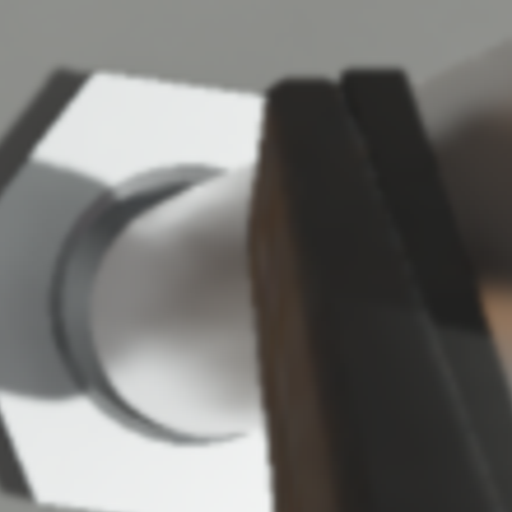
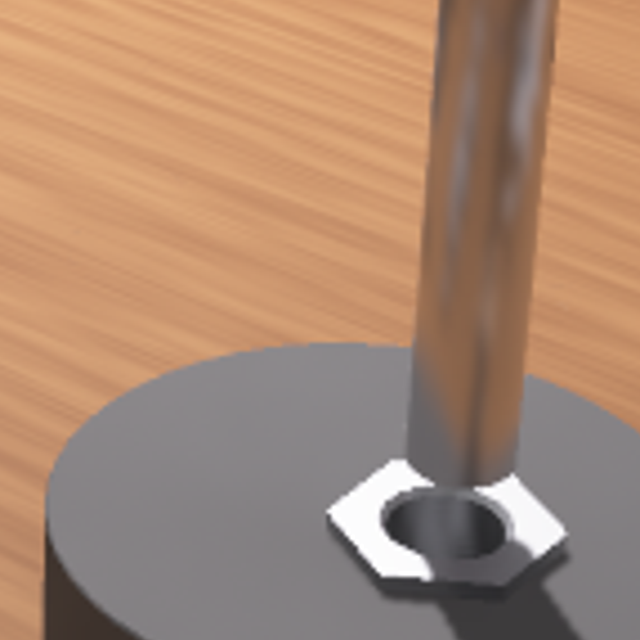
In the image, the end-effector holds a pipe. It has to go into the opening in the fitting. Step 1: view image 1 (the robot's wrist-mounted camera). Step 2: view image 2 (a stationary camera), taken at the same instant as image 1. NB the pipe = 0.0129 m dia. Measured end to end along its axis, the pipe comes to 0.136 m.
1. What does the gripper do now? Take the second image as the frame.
Move the pipe 1.1 mm left. Then slide it straight in.
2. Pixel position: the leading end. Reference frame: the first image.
(211, 314)
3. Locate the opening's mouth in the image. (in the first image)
(190, 304)
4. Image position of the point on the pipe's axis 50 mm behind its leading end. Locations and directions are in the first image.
(418, 256)
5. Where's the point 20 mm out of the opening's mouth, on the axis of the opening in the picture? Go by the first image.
(262, 284)
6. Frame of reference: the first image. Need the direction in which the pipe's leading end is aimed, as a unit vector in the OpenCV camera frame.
[0.00, 0.07, 1.00]
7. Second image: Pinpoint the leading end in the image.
(460, 457)
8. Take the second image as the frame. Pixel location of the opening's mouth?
(446, 521)
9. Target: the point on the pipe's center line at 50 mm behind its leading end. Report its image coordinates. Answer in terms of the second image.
(492, 72)
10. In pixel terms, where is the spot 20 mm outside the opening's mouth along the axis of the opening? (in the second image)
(456, 374)
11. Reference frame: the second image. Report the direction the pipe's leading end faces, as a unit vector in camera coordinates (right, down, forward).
[0.02, 0.88, 0.47]
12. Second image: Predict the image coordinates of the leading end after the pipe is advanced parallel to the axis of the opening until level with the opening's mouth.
(455, 521)
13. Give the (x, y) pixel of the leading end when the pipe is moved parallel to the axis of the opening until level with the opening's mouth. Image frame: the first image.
(181, 322)
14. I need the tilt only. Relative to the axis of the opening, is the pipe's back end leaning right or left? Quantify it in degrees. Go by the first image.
Left, 1.0°
